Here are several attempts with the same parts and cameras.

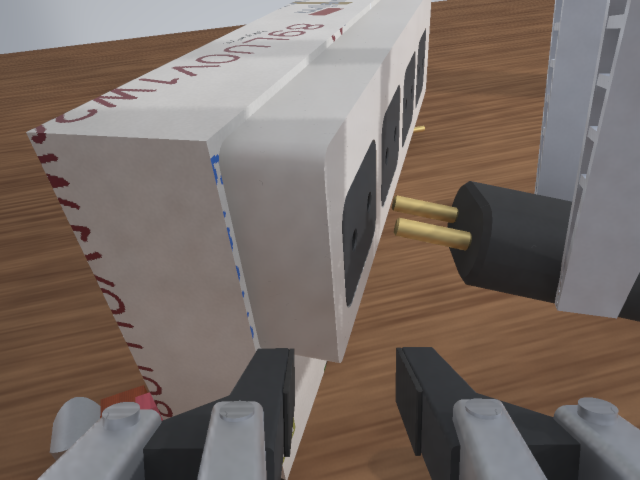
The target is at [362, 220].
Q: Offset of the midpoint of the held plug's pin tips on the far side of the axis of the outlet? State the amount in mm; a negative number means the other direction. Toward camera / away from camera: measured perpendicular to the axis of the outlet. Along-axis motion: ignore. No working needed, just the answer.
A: -3
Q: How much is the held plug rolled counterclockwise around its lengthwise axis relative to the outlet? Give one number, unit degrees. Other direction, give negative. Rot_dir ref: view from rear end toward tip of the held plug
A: -15
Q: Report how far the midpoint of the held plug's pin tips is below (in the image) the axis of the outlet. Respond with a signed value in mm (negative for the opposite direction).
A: -2
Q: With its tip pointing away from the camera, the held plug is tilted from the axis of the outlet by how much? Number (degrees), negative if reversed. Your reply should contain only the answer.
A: -13
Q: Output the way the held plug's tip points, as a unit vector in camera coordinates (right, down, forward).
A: [-0.98, -0.21, 0.05]

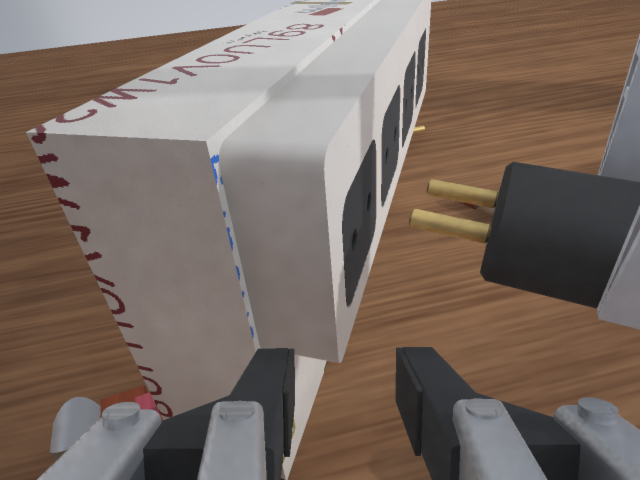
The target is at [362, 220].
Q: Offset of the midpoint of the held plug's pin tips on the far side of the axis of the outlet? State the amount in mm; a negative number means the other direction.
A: -4
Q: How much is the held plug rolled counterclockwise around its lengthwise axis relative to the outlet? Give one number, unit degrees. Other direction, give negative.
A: -6
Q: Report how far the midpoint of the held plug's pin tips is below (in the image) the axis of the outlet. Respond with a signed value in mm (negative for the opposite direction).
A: -6
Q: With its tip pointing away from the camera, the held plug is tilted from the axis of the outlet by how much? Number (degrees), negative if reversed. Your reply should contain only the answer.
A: 5
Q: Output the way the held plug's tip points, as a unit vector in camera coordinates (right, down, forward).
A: [-0.91, -0.23, 0.33]

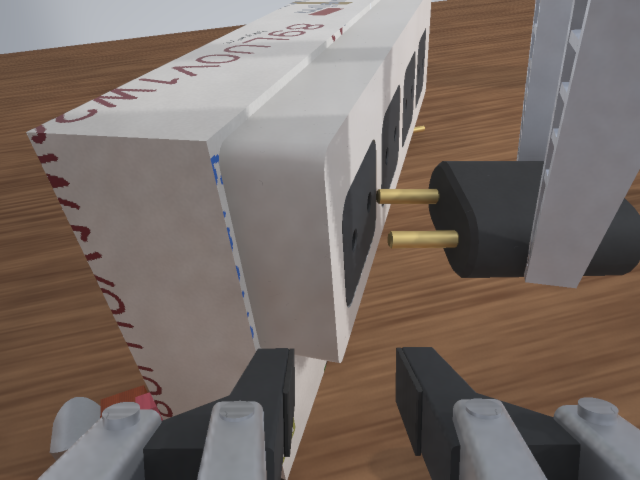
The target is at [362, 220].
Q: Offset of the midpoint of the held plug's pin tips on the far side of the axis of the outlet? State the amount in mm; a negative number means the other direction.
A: 2
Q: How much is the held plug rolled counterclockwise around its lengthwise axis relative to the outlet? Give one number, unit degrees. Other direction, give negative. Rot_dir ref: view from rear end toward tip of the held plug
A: 5
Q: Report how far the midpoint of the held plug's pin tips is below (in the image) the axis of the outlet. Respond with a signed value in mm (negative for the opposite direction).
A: -1
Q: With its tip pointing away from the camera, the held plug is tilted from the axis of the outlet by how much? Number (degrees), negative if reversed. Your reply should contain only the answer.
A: -20
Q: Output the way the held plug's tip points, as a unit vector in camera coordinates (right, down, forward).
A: [-1.00, 0.01, -0.07]

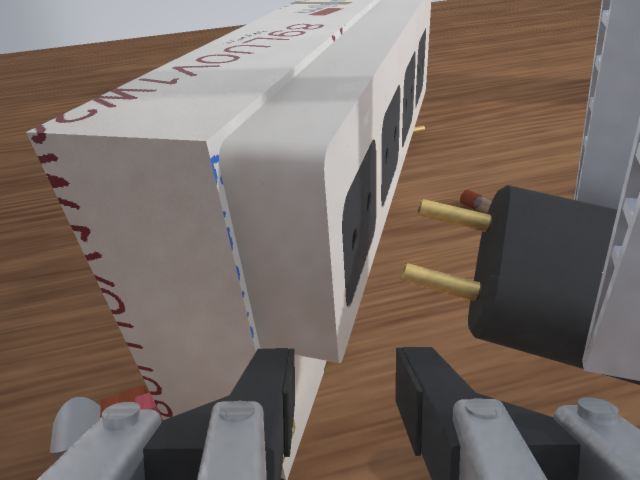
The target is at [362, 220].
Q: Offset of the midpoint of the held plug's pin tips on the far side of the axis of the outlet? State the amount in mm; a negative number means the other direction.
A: -8
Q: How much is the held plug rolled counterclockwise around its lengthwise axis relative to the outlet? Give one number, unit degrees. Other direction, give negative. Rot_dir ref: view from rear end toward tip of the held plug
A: 23
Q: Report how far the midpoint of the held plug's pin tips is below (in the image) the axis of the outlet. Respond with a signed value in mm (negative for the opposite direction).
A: 3
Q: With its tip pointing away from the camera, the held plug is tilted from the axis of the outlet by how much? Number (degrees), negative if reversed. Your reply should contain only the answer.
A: -5
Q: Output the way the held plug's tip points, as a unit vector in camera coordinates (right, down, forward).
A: [-0.95, -0.25, 0.18]

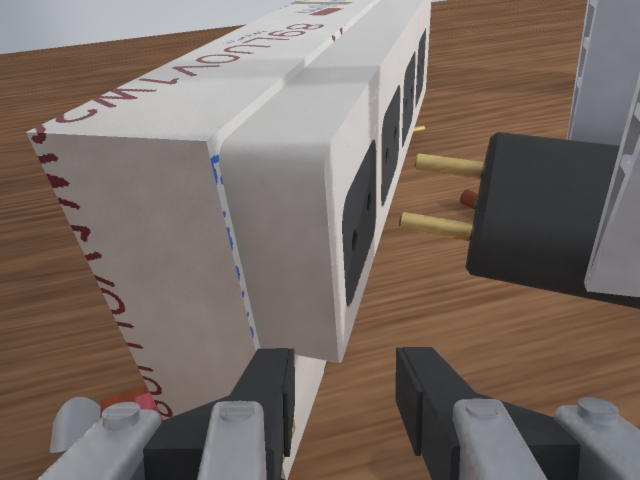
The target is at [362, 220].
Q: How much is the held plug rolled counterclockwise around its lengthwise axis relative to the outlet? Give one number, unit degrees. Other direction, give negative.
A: 25
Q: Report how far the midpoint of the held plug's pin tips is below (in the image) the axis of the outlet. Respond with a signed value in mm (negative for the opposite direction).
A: -9
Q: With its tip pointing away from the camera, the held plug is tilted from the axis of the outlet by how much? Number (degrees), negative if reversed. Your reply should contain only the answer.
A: 1
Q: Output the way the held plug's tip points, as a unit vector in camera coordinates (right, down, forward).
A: [-0.94, -0.19, 0.28]

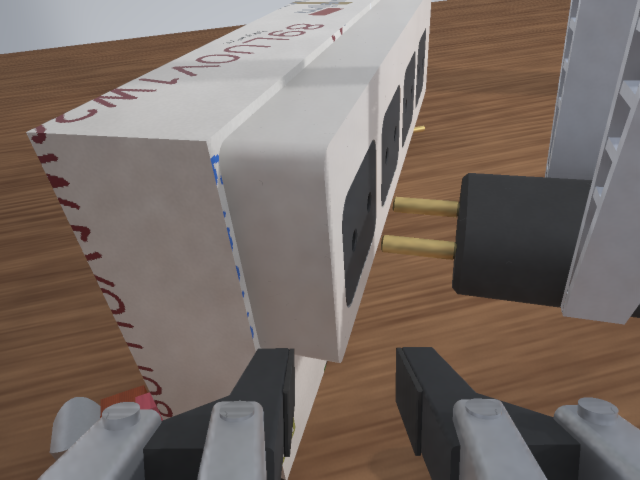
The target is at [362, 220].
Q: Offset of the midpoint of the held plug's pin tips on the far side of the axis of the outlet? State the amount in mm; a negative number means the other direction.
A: 0
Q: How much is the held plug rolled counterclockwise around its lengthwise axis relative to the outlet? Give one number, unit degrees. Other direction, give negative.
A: 0
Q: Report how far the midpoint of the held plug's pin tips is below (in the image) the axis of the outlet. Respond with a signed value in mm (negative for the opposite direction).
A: 0
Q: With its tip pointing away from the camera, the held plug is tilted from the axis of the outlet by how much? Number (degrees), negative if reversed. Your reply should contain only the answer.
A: 0
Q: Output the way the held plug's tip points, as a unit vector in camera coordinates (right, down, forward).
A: [-0.96, -0.10, 0.27]

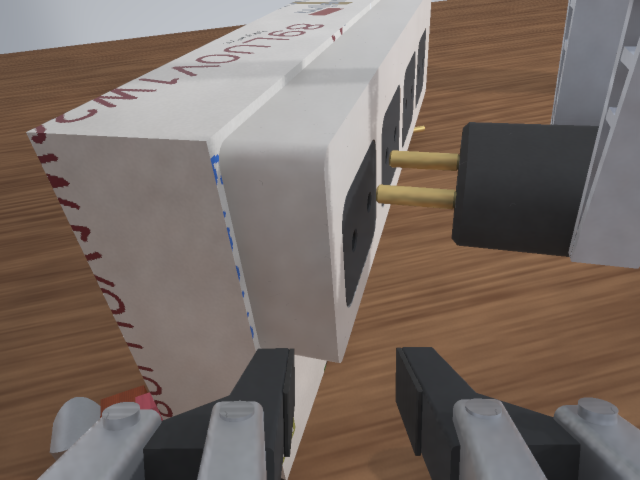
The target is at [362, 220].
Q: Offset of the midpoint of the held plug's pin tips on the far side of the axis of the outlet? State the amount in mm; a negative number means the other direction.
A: -6
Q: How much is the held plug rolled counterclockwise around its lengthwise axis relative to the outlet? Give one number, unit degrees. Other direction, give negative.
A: 0
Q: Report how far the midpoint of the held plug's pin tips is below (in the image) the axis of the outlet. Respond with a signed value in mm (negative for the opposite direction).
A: -12
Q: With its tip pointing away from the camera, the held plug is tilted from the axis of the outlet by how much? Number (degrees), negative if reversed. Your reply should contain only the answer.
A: 0
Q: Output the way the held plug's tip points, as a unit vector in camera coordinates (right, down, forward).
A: [-0.96, -0.10, 0.27]

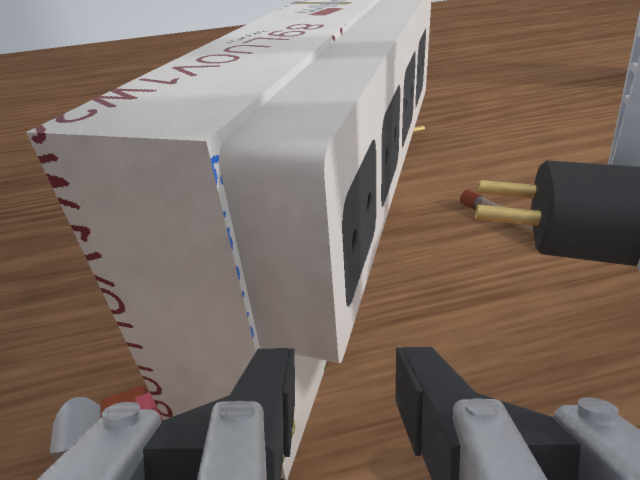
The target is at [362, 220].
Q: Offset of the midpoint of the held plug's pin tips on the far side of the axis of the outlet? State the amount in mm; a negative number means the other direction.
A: 30
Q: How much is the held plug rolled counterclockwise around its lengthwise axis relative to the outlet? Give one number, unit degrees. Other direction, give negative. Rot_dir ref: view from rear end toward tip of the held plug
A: -5
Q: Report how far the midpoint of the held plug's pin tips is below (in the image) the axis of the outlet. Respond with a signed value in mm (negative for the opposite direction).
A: -9
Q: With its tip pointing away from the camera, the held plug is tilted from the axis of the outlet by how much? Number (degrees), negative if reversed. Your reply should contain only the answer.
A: 2
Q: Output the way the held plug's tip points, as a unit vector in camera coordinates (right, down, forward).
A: [-0.94, -0.13, 0.30]
